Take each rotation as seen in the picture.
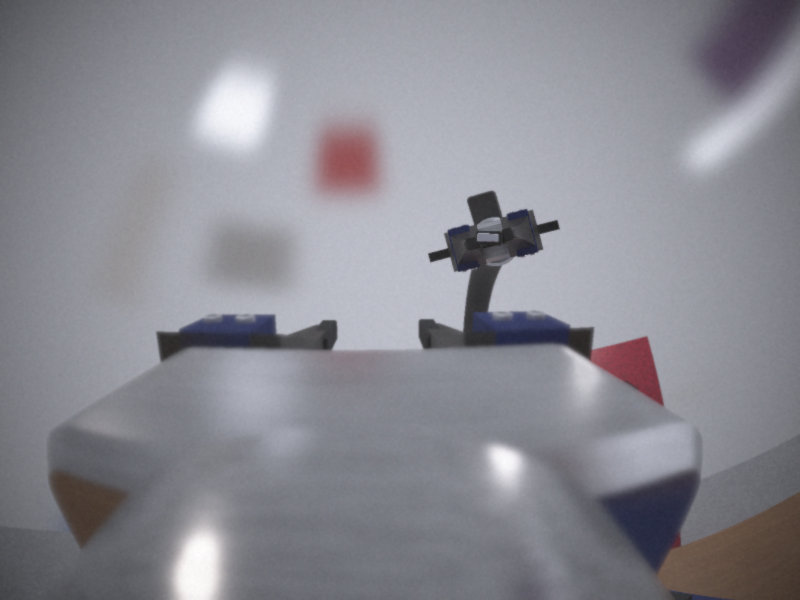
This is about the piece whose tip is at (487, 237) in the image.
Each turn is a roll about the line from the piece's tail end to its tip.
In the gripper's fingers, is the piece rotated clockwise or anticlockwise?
clockwise
